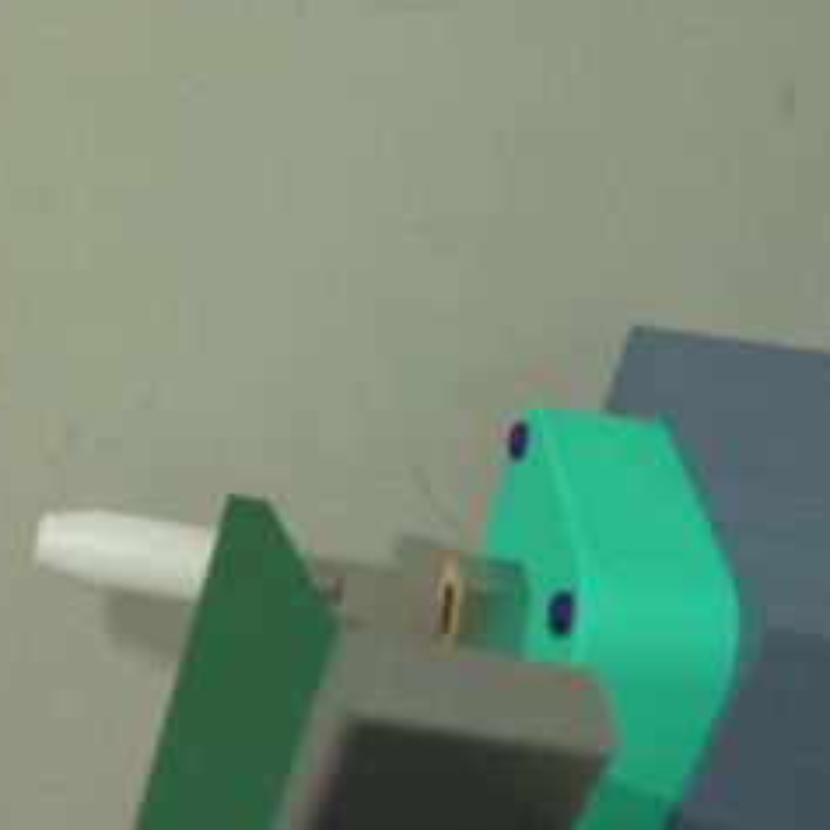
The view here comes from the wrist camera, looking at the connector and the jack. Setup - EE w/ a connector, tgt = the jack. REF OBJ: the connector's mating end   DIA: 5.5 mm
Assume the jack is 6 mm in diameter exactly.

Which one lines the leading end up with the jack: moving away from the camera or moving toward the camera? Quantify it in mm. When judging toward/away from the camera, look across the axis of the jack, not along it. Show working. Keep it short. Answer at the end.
Leading end at (338, 588), jack at (447, 609)
Gap along the axis ≈ 9.2 mm
Pushed straight in, it lands at (410, 599)
Its miss has a component of 37.7 px away from the camera
Scale that way ≈ 1.6 px/mm
Offset = 37.7 / 1.6 = 23.6 mm
Answer: toward, 23.6 mm
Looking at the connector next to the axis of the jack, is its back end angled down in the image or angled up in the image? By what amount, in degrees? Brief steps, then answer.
Leading end at (338, 588)
30 mm back along its center line: (108, 550)
If it were straight, that would be at (108, 554)
The difference has a component of 3.3 px up in the image
At about 7.81 px/mm, that's 3.3 / 7.81 = 0.4 mm
Its back end leans asin(0.4 / 30) = 1° that way, so its leading end points down in the image
Answer: up, 1°
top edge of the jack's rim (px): (450, 582)
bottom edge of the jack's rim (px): (443, 637)
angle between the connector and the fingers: 90°
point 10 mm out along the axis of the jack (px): (356, 596)
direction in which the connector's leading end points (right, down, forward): [0.99, 0.17, 0.05]
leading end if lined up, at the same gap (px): (363, 597)
